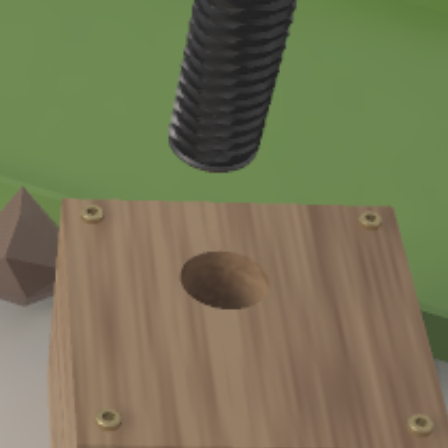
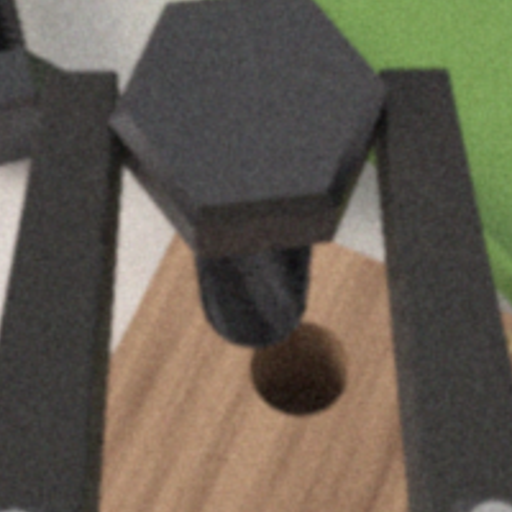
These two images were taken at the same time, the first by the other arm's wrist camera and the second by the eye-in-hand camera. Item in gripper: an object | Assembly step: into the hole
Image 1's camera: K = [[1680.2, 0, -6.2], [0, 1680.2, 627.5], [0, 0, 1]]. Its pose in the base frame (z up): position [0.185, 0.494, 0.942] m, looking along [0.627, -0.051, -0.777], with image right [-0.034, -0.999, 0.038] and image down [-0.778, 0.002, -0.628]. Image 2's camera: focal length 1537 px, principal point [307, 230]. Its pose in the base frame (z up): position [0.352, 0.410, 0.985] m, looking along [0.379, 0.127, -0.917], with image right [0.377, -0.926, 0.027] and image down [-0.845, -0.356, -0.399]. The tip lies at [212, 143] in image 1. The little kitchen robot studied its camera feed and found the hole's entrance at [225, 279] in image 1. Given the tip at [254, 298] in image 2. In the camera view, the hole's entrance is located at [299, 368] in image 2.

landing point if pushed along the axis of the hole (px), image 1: [189, 288]
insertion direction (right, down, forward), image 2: [-0.03, 0.40, 0.92]
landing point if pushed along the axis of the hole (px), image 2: [255, 366]
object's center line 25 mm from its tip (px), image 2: [253, 247]

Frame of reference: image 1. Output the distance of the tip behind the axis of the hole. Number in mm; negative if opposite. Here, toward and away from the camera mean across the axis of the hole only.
-4

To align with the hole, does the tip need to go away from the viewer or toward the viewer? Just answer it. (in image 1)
away

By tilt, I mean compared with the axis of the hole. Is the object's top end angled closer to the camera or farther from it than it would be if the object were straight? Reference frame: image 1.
It's angled closer to the camera.

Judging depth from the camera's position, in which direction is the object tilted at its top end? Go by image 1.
Toward the camera's position
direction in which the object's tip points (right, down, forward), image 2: [-0.03, 0.31, 0.95]
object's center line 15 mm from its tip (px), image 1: [229, 69]

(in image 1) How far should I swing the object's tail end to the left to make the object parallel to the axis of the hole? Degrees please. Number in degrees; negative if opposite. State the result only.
+3.0
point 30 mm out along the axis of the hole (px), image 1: [250, 141]
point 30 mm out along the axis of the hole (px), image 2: [304, 303]
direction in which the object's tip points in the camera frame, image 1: [-0.07, 0.56, 0.83]
